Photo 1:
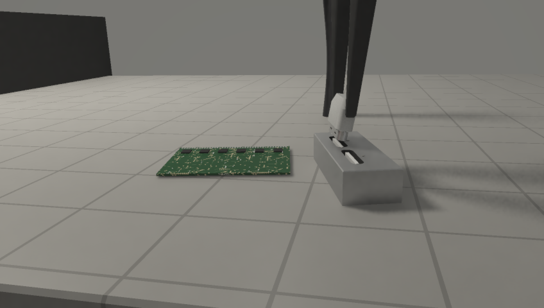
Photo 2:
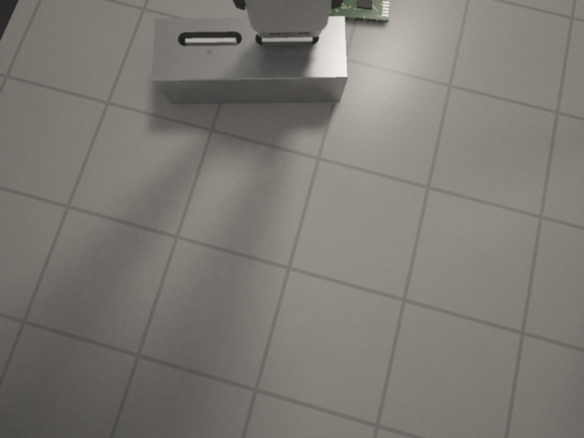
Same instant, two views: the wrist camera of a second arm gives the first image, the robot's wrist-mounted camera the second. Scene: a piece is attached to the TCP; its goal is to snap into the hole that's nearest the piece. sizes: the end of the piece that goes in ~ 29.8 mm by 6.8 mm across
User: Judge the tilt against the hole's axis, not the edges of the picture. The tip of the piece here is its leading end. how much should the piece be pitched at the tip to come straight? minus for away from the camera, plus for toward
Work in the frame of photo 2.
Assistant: +11°

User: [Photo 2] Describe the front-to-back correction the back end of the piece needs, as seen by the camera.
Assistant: Leaning away from the camera

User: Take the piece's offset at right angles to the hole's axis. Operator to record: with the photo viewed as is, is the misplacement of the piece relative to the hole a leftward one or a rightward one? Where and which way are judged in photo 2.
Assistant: Rightward
